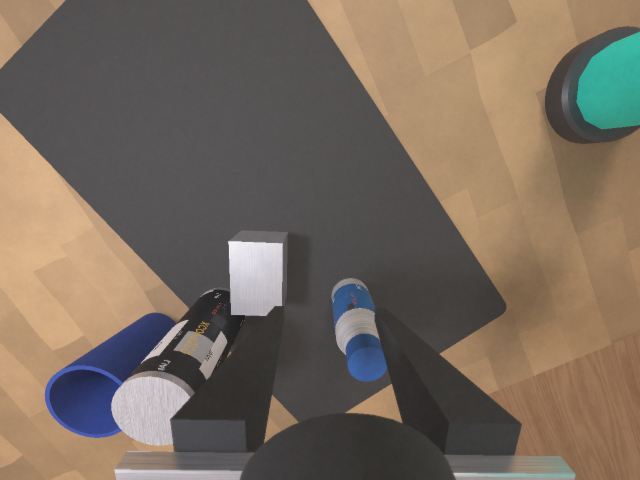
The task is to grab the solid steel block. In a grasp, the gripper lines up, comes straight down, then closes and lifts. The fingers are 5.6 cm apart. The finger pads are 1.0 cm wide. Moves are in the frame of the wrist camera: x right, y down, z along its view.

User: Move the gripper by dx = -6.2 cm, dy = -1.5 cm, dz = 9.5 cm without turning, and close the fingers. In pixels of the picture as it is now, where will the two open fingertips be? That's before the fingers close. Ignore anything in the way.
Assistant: (231, 270) and (290, 272)

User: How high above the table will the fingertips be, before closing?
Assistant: 2.7 cm

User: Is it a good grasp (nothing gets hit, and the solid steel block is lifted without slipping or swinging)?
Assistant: Yes.
